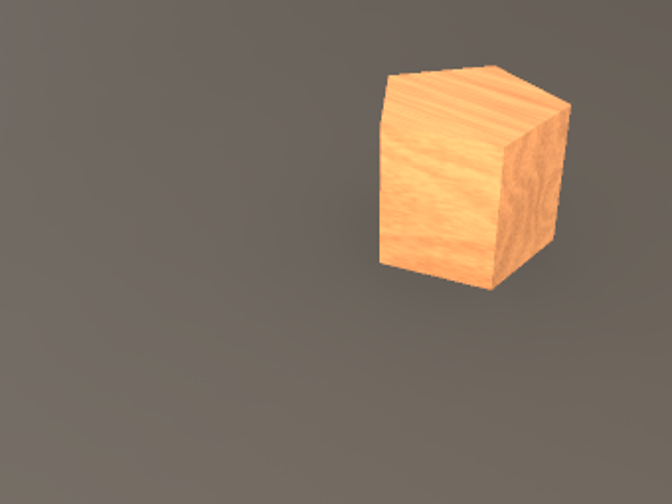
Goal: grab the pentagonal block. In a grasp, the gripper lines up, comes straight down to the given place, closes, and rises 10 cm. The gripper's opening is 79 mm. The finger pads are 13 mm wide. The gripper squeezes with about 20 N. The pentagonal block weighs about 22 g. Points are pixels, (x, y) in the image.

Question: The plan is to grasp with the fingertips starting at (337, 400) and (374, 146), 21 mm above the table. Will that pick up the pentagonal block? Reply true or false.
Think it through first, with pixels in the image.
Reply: Way in: a finger hits the pentagonal block at (402, 95).
Answer: false
